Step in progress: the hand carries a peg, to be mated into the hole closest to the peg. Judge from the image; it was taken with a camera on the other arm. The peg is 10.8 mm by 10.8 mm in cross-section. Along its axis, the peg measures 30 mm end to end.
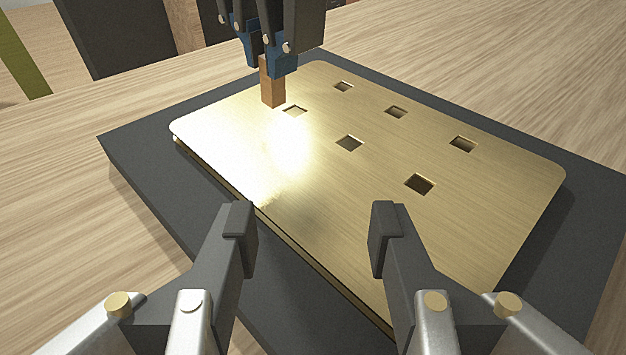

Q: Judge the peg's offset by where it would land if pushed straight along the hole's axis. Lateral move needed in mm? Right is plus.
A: 13.4 mm
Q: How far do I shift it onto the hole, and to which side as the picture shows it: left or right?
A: 13.4 mm to the right
